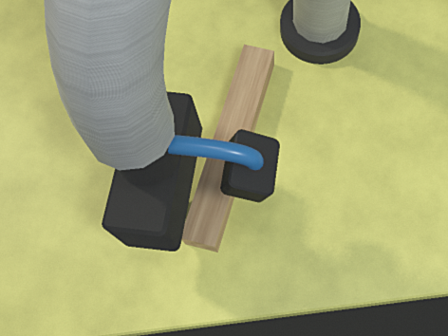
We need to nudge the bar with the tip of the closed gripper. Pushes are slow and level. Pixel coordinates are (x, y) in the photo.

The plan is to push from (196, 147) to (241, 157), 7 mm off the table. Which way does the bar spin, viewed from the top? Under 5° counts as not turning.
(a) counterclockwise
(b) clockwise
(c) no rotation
a
